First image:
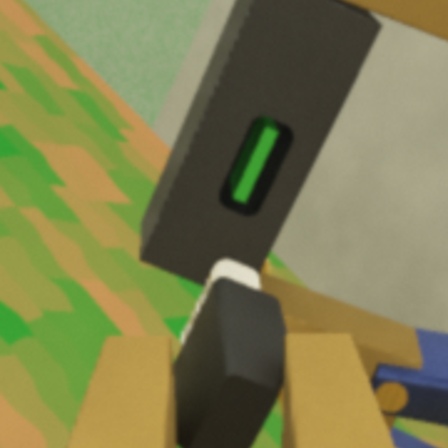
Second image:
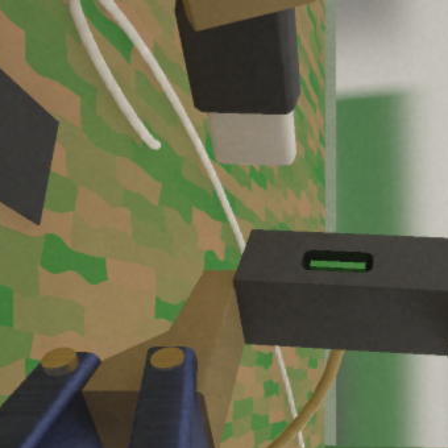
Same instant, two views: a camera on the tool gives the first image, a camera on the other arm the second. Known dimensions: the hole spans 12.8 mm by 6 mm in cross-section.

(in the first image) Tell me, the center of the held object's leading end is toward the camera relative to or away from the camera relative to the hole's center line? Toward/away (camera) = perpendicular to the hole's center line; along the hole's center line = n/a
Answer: away
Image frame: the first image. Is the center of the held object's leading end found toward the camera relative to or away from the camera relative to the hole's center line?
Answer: away
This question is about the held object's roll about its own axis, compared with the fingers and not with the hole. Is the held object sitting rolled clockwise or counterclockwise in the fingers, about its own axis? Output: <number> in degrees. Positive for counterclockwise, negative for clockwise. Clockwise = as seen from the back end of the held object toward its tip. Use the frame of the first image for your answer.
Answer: -26
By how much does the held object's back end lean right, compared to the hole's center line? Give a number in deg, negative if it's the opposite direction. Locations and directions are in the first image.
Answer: 0
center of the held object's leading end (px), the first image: (219, 309)
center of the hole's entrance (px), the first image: (255, 167)
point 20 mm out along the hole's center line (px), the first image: (269, 219)
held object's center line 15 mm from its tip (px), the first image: (225, 366)
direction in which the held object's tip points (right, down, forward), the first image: [-0.05, -0.54, 0.84]
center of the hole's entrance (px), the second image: (337, 261)
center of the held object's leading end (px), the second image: (256, 156)
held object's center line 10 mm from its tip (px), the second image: (247, 93)
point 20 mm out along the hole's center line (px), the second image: (334, 158)
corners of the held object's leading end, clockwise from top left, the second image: (222, 147), (297, 149), (292, 167), (213, 164)
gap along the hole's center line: 19.5 mm
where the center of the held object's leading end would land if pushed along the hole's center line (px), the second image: (269, 256)
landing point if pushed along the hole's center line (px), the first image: (212, 250)
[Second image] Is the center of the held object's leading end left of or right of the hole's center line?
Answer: left
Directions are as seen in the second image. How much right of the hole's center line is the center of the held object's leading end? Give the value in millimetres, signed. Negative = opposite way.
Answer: -12.1
